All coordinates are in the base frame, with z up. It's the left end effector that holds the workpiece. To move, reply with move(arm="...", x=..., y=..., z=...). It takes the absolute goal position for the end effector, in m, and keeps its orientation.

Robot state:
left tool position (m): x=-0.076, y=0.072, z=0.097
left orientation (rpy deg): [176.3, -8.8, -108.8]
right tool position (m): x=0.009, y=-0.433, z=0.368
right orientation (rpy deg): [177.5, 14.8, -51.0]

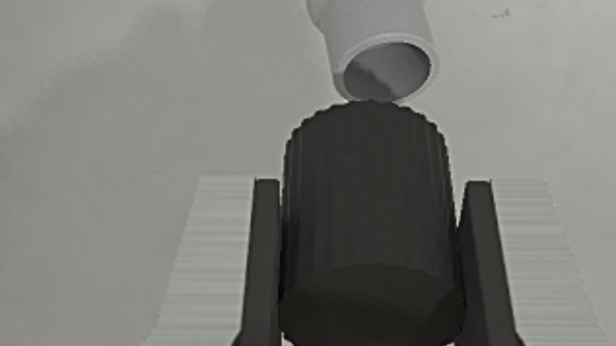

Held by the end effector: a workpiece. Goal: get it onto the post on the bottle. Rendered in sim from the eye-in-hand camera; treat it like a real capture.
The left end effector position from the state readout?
x=-0.076, y=0.072, z=0.097
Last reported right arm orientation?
[177.5, 14.8, -51.0]
